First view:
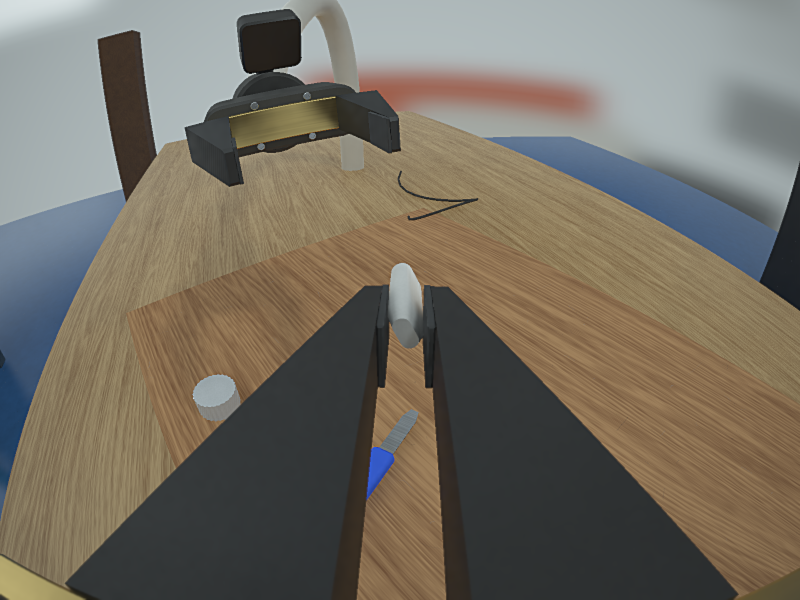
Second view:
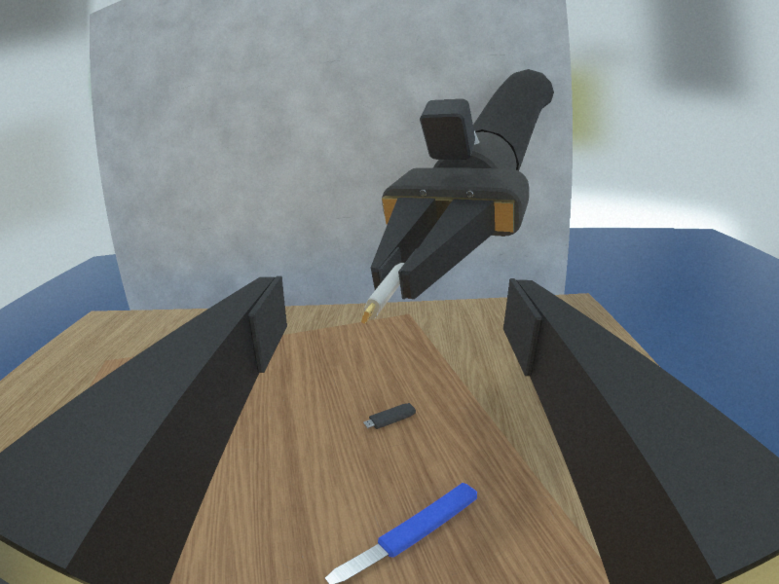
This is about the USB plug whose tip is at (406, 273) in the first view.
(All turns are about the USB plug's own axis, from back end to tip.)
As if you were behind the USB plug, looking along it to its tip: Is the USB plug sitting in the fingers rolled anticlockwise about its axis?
yes
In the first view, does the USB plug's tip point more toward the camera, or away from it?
away
